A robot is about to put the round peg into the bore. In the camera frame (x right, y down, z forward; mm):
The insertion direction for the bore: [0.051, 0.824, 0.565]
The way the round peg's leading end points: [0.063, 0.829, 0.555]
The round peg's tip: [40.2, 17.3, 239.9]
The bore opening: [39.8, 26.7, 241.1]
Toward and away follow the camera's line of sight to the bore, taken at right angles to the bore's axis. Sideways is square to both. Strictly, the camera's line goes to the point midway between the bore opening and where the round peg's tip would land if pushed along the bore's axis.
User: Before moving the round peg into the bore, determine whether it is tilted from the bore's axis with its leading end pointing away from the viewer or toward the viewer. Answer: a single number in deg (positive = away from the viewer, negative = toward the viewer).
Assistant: -1

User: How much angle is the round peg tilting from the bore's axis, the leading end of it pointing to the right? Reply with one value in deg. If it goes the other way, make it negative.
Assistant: 1

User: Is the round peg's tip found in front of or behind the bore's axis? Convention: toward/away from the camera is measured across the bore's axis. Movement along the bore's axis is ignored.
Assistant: behind
